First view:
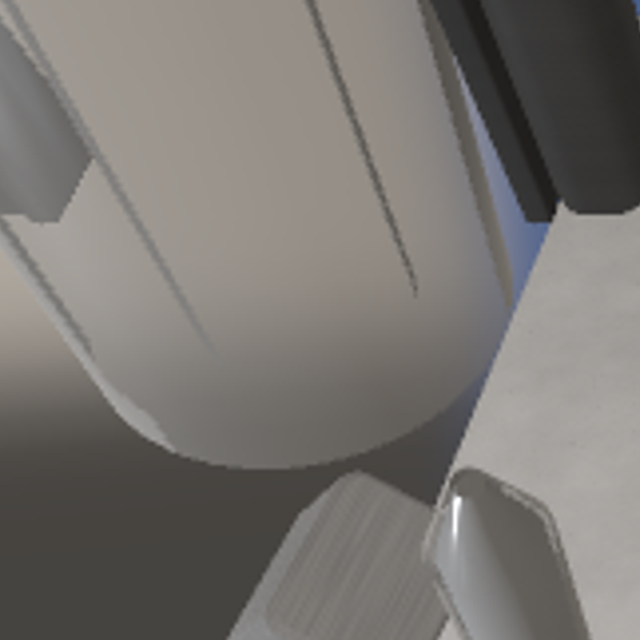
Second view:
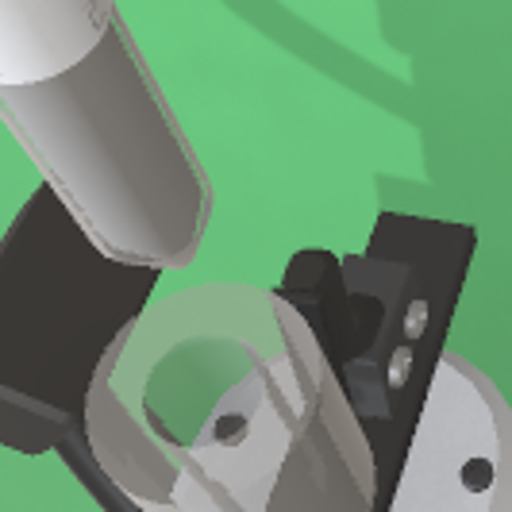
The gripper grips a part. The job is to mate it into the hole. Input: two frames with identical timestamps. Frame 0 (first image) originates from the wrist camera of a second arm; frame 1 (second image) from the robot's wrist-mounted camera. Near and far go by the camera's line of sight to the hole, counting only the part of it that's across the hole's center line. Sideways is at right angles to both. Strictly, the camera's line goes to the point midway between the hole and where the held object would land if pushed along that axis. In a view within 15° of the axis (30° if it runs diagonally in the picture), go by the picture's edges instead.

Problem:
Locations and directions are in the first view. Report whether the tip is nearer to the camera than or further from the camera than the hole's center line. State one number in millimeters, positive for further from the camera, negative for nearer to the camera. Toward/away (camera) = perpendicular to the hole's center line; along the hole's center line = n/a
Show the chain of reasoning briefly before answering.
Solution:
The first view: tip at (467, 481), hole at (309, 304)
The second view: tip at (180, 256), hole at (204, 388)
Let g be the gap along the axis, d the offset away from the first view's camera, and s the offset to the right in the first view
s ≈ 5.1 mm
In the first view it looks 17.4 mm out along the axis: 0.67 g - 0.74 d + 0.03 s = 17.4
In the second view it looks 11.8 mm out along the axis: 0.44 g - 0.89 d + 0.11 s = 11.8
Solving: g = 26.0 mm, d = 0.2 mm
=> 0.2
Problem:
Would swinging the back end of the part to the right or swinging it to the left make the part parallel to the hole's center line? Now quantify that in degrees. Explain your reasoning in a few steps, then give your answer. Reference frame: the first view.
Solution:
Tip at (467, 481)
20 mm back along its center line: (511, 594)
If it were straight, that would be at (511, 594)
The difference has a component of 0.0 px to the left
At about 11.58 px/mm, that's 0.0 / 11.58 = 0.0 mm
Its back end leans asin(0.0 / 20) = 0° that way
=> 0°
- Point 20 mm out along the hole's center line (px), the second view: (152, 316)
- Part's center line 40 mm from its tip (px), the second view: (33, 21)
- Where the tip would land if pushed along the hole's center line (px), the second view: (244, 358)
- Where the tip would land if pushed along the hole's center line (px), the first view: (387, 273)
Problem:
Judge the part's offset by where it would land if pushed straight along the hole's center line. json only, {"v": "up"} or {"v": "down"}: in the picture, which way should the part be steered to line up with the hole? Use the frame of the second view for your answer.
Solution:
{"v": "down"}
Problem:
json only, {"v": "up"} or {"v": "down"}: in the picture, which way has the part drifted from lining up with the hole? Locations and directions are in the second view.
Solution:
{"v": "up"}
